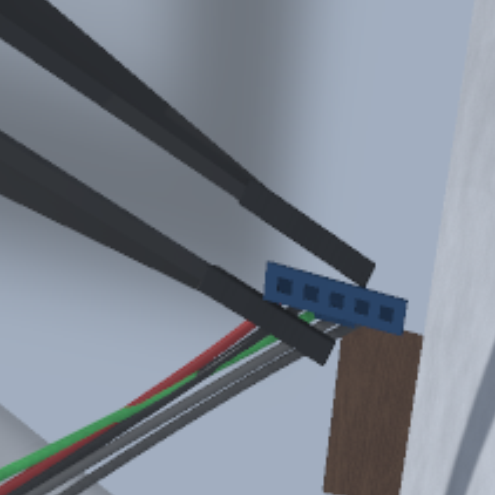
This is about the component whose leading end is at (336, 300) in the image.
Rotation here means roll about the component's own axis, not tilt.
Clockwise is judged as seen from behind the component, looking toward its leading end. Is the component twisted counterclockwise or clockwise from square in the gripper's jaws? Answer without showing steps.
clockwise

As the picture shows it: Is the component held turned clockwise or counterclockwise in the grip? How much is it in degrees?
19° counterclockwise

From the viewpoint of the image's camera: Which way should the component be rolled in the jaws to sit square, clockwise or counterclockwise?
clockwise

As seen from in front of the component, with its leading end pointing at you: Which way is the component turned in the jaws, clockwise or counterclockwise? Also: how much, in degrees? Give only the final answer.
19° counterclockwise
